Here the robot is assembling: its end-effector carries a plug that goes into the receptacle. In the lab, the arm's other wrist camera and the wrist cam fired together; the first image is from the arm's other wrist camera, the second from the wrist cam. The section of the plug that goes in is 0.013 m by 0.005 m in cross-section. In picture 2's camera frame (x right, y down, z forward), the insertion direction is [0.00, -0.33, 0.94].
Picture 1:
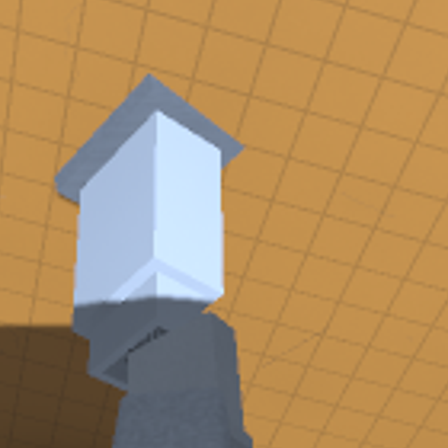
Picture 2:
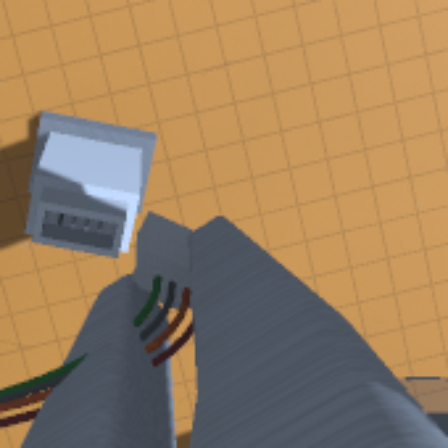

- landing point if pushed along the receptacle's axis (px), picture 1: (180, 274)
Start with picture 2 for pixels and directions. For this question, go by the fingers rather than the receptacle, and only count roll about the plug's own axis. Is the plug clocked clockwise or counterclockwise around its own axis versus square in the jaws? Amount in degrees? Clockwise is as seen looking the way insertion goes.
counterclockwise, 29°
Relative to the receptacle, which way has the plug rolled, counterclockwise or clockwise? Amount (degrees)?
clockwise, 14°
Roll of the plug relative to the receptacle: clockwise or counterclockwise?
clockwise
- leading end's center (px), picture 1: (180, 340)
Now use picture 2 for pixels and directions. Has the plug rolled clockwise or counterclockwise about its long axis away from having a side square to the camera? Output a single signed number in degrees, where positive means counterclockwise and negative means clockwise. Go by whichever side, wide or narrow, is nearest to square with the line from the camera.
-29
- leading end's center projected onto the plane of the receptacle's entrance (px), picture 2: (175, 214)
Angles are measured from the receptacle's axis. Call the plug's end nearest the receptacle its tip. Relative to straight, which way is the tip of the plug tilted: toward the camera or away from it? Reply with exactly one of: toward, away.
toward
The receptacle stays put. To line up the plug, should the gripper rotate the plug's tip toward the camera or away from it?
Rotate the tip 4° away from the camera.
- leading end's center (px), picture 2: (176, 236)
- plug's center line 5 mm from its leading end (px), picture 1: (182, 373)
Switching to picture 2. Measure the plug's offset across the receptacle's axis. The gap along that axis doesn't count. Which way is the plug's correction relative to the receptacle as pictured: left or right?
Left
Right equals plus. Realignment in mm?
-18 mm
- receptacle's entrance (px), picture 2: (78, 230)
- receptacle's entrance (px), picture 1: (144, 357)
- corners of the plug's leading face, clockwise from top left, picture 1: (127, 352), (210, 308), (234, 328), (152, 369)
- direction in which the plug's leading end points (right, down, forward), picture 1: [-0.06, -0.88, 0.48]
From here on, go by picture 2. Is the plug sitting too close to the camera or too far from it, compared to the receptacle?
Too close
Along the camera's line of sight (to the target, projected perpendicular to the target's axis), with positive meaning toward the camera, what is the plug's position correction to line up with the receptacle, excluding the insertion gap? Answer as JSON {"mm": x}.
{"mm": -5}
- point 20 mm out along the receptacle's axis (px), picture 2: (69, 276)
